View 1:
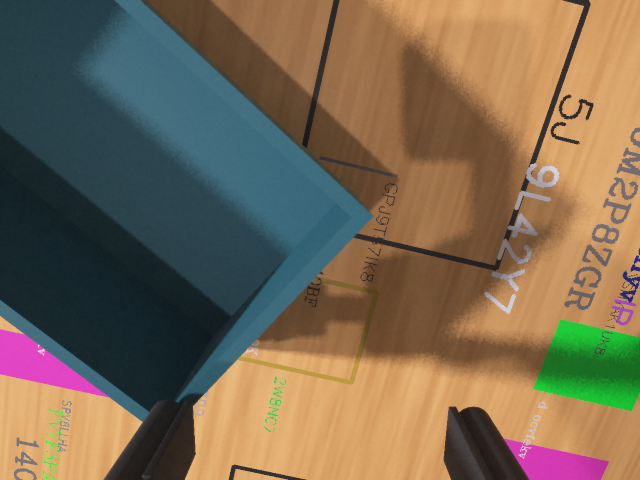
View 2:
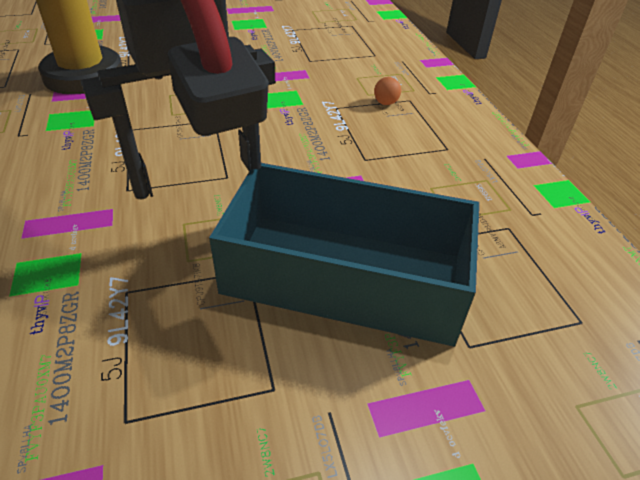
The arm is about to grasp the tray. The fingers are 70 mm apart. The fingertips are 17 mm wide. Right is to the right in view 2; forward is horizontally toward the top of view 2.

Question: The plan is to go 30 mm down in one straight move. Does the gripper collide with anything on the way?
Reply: Yes.
